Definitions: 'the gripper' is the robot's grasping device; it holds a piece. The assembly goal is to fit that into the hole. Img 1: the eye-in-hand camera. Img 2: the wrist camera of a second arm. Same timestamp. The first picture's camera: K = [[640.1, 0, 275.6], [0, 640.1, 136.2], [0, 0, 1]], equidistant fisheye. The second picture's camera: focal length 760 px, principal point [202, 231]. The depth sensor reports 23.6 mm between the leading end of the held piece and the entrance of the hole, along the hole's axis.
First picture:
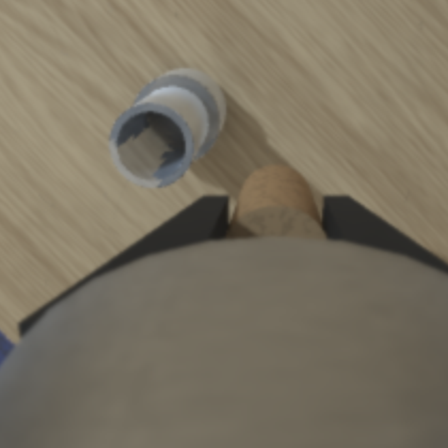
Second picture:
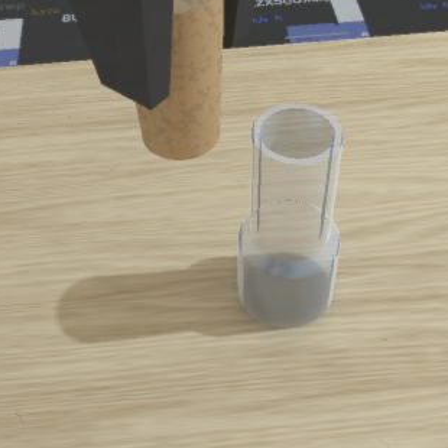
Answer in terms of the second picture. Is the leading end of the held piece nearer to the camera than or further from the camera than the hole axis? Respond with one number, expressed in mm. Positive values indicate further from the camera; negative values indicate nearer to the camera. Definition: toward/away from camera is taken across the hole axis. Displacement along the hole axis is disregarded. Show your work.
The second picture: tip at [181, 132], hole at [297, 132]
The first picture: tip at [276, 199], hole at [150, 146]
Let g be the gap along the axis, d the offset away from the second picture's camera, and s the offset to the right in the second picture
s ≈ -33.5 mm
In the second picture it looks -2.0 mm out along the axis: 0.74 g + 0.67 d + 0.06 s = -2.0
In the first picture it looks -13.1 mm out along the axis: 0.28 g + 0.95 d - 0.15 s = -13.1
Solving: g = 23.6 mm, d = -26.0 mm
Final answer: -26.0
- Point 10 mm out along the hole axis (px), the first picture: [144, 152]
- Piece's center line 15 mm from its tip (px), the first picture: [276, 215]
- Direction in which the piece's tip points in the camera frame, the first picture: [0.00, -0.19, 0.98]
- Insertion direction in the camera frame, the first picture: [0.00, -0.19, 0.98]
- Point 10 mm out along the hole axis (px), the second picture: [299, 107]
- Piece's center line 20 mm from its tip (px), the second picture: [176, 72]
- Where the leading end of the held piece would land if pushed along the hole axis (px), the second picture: [185, 193]
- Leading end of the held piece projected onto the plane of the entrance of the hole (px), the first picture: [276, 179]
